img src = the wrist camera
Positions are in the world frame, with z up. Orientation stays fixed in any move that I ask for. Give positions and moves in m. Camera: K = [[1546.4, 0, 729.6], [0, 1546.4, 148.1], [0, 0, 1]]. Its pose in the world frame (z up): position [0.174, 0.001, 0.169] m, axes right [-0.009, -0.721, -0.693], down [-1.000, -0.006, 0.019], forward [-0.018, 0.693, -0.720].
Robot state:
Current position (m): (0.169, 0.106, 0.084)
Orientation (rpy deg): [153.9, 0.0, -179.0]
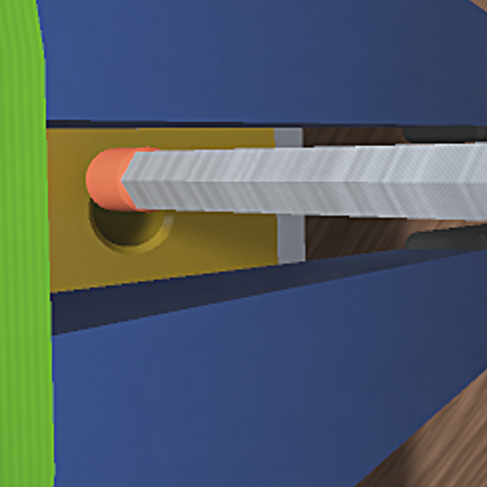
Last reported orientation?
[153.9, 0.0, -179.0]
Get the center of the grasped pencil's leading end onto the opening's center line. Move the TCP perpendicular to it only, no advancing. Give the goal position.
(0.165, 0.106, 0.081)
